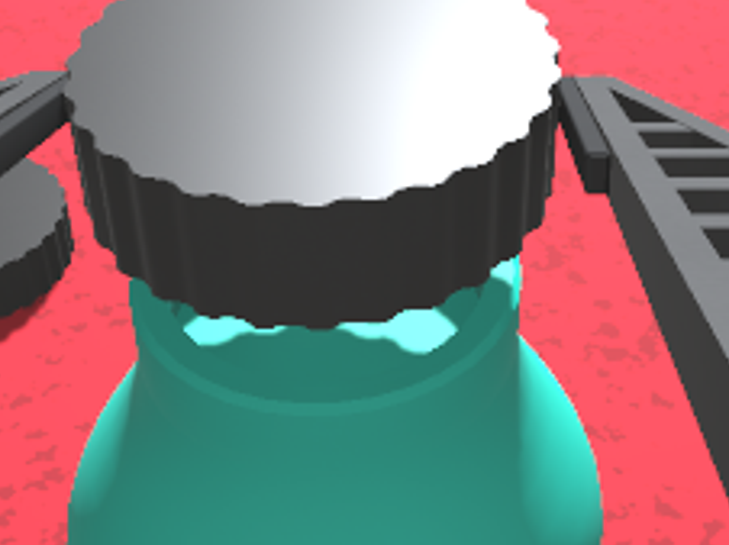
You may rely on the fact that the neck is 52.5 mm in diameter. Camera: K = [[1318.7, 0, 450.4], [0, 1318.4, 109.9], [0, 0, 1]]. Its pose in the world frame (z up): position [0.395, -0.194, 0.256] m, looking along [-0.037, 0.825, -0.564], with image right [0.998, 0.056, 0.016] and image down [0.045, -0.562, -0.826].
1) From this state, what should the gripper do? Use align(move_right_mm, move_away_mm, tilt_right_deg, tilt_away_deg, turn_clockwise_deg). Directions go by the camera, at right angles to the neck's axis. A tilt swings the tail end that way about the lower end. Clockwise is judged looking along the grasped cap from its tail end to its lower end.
align(0.0, 0.0, 0, 0, 0)
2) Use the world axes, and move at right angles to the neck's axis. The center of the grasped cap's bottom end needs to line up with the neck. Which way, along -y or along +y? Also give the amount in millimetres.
0.0 mm
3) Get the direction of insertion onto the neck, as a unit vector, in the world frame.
[0.00, 0.00, -1.00]
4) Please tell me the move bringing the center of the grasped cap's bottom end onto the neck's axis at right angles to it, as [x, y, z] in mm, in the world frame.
[0.0, 0.0, 0.0]
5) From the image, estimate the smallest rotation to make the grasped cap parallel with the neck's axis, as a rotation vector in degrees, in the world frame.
[0, 0, 0]
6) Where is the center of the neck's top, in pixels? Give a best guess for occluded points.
x=327, y=263
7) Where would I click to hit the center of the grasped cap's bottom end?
x=322, y=168
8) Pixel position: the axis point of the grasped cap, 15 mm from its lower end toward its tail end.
x=316, y=69
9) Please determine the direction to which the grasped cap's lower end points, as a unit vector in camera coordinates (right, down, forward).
[-0.01, 0.82, 0.57]
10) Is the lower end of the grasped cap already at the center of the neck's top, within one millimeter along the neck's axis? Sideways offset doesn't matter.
No
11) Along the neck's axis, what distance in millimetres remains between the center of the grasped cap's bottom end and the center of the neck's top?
16.0 mm
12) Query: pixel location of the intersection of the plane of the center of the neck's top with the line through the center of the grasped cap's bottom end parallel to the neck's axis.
x=326, y=263
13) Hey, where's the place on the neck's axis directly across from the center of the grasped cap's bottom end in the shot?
x=322, y=168
